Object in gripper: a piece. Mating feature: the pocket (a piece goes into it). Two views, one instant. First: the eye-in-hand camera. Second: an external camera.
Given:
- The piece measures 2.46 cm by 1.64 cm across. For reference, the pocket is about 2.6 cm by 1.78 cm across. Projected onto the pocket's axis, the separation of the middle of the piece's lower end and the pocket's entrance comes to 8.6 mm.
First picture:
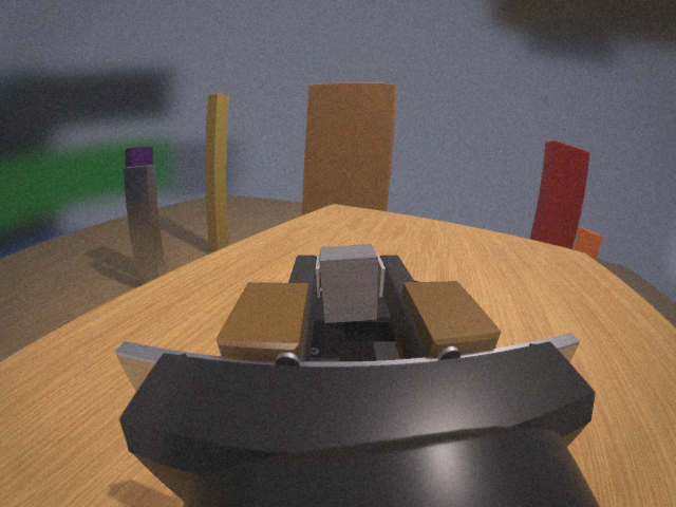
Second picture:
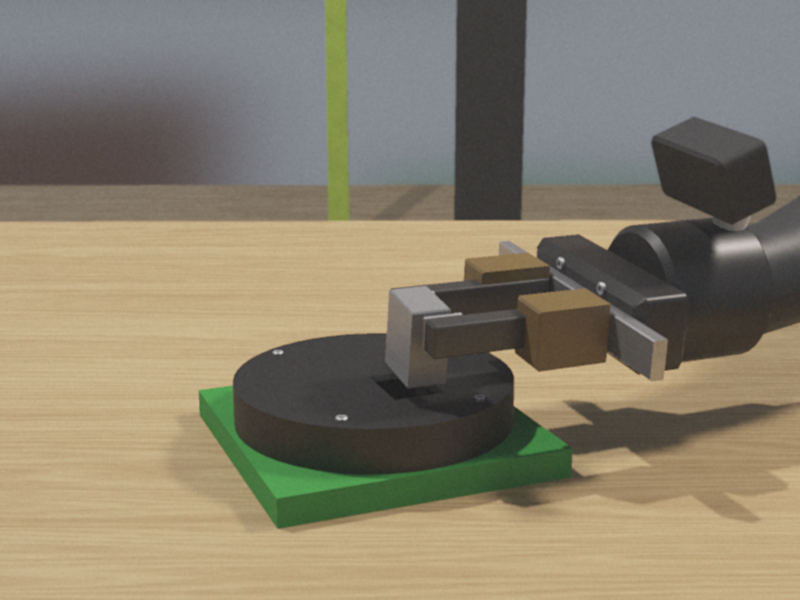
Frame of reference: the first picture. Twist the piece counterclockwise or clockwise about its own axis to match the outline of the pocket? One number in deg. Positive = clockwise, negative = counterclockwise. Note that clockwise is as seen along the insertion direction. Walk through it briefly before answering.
Across its lower end, its midline runs from x=326, y=314 to x=373, y=311
Matched to the pocket, that would run from x=326, y=314 to x=373, y=311
So it's rolled about 0°
Answer: 0
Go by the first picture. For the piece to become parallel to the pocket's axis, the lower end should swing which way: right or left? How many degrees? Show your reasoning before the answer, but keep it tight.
Lower end at x=350, y=313
30 mm back along its center line: x=347, y=256
If it were straight, that would be at x=356, y=256
The difference has a component of 8.5 px left
At about 2.22 px/mm, that's 8.5 / 2.22 = 3.8 mm
Its top leans asin(3.8 / 30) = 7° that way, so its lower end points right
Answer: left, 7 deg
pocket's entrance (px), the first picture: x=369, y=328
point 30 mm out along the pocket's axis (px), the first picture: x=378, y=275
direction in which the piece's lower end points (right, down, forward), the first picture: [0.07, 0.93, 0.35]
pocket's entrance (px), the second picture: x=405, y=384
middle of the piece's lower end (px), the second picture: x=414, y=373
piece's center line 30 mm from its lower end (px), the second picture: x=419, y=305
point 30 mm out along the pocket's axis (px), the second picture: x=405, y=315
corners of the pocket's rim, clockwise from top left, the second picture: x=374, y=377, x=413, y=372, x=438, y=391, x=397, y=397
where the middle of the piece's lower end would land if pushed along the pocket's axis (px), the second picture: x=414, y=393
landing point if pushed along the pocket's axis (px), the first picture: x=348, y=326
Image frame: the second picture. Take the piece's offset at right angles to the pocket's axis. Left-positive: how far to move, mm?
3.7 mm
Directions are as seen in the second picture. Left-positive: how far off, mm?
-3.7 mm
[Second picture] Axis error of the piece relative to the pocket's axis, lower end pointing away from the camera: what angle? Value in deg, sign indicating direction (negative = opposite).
7
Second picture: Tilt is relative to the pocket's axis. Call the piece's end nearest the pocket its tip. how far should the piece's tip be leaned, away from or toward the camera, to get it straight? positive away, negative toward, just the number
-7°
